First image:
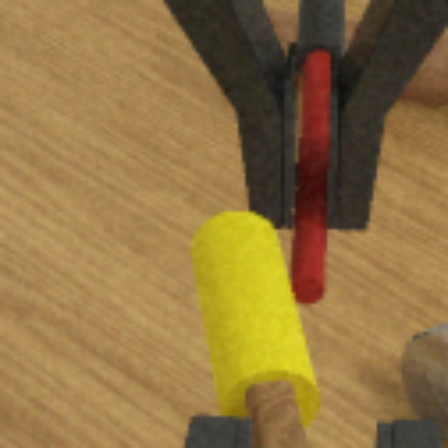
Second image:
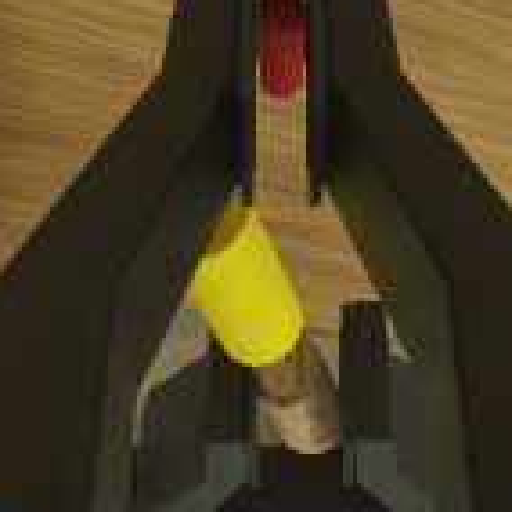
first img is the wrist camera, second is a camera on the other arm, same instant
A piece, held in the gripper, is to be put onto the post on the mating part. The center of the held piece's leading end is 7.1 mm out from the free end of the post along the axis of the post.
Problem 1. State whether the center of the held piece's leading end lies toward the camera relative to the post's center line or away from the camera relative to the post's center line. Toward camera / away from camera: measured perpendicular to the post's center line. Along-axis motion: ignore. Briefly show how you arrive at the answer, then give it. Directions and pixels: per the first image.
The first image: leading end at [234, 246], post at [306, 290]
The second image: leading end at [199, 210], post at [281, 78]
Let g be the gap along the axis, d the offset away from the first image's camera, and s the offset to the right in the first image
s ≈ -11.1 mm
In the first image it looks -5.7 mm out along the axis: 0.65 g + 0.76 d + 0.03 s = -5.7
In the second image it looks 15.7 mm out along the axis: 0.51 g - 0.86 d - 0.07 s = 15.7
Solving: g = 7.1 mm, d = -13.1 mm
Answer: Toward
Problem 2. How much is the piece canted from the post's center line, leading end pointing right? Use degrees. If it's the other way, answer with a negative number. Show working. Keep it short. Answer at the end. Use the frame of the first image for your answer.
Leading end at [234, 246]
30 mm back along its center line: [266, 388]
If it were straight, that would be at [215, 397]
The difference has a component of 49.8 px right
At about 8.15 px/mm, that's 49.8 / 8.15 = 6.1 mm
Its rear end leans asin(6.1 / 30) = 12° that way, so its leading end points left
Answer: -12
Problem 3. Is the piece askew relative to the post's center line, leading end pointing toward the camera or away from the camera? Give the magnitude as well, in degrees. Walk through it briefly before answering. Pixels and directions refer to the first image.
If it were straight, the piece would be seen about 39° from end-on
It's seen about 37° from end-on
Its rear end leans 39 - 37 = 2° toward the camera, so its leading end points away from the camera
Answer: Away, 2°
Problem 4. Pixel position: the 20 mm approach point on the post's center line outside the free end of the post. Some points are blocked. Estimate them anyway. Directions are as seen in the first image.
[301, 382]
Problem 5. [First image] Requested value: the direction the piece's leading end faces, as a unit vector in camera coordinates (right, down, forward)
[-0.19, -0.68, 0.71]
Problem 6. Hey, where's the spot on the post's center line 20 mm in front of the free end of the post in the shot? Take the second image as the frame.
[281, 154]
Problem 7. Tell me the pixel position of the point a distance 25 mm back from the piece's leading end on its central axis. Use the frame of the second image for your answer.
[246, 296]
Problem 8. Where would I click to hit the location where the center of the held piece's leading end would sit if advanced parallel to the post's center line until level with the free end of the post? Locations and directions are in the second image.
[196, 184]
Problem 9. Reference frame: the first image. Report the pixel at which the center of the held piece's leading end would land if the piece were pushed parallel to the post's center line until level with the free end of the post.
[238, 215]
